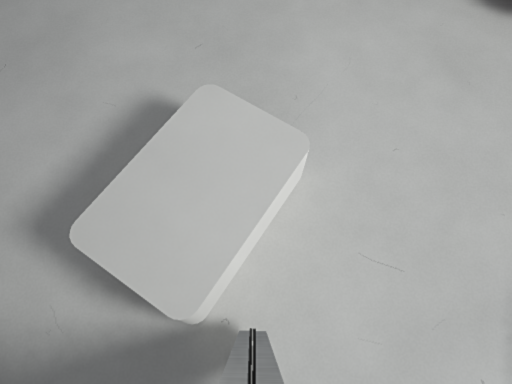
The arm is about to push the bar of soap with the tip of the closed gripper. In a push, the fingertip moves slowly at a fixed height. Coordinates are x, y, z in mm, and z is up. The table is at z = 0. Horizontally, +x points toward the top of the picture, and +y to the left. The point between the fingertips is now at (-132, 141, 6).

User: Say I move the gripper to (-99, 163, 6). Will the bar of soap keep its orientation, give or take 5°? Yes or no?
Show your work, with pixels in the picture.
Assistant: The push goes from (252, 342) to (194, 247).
In the picture, it goes mostly up.
The center of mass is at (201, 197). Projected to the push's height, it's at (203, 203).
The push's line passes left of the center of mass.
Pushing up, left of the center of mass, turns it clockwise.
Answer: No

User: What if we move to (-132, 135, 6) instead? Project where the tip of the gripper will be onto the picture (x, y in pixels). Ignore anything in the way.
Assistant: (270, 342)
